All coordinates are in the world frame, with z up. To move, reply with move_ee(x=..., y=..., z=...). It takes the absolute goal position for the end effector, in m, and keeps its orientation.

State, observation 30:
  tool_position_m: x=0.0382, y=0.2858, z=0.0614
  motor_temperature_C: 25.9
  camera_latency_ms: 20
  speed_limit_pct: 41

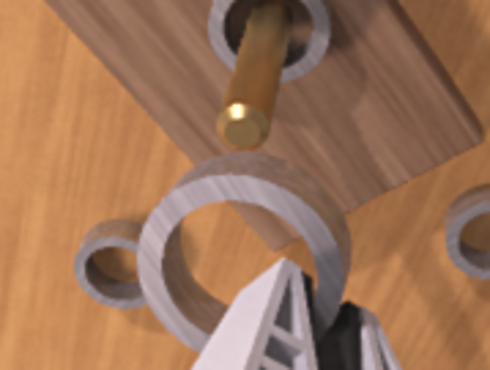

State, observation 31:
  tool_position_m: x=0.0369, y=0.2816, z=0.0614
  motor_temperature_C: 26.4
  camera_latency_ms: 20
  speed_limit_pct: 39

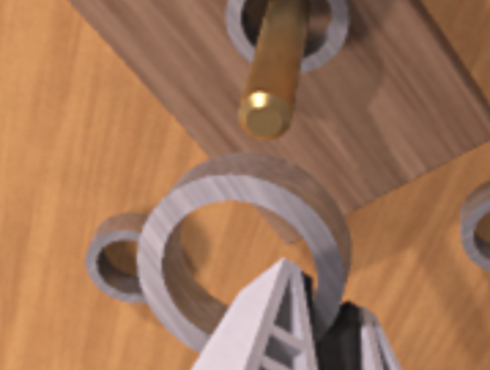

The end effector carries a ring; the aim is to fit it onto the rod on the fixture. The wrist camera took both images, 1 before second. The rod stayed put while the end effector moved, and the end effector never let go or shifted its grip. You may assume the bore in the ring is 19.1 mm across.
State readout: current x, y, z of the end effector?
x=0.0369, y=0.2816, z=0.0614
